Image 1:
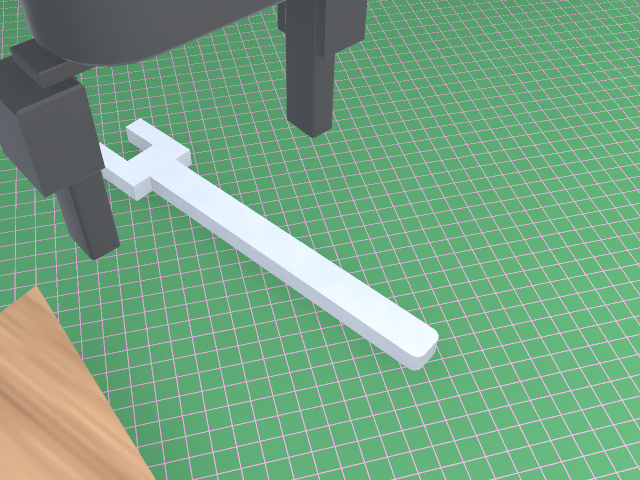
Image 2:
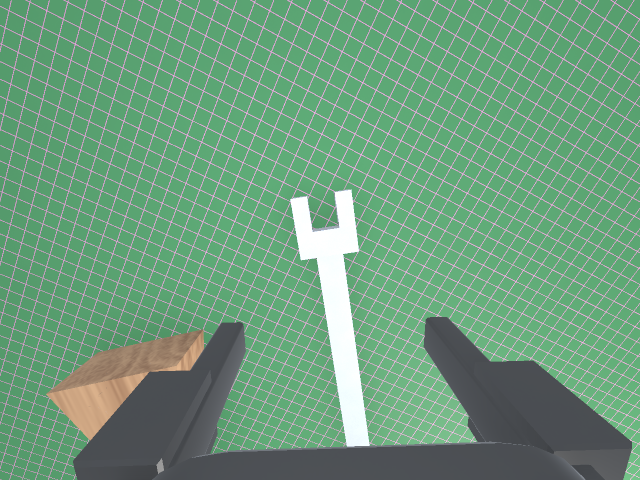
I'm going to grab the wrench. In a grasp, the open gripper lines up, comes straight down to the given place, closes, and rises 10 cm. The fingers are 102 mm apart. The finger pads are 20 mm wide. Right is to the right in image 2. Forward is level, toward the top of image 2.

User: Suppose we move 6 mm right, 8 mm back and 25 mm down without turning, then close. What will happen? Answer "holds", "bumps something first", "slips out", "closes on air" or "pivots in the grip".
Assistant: holds

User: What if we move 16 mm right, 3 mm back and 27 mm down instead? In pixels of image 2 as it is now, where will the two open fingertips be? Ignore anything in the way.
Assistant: (279, 317) and (430, 313)
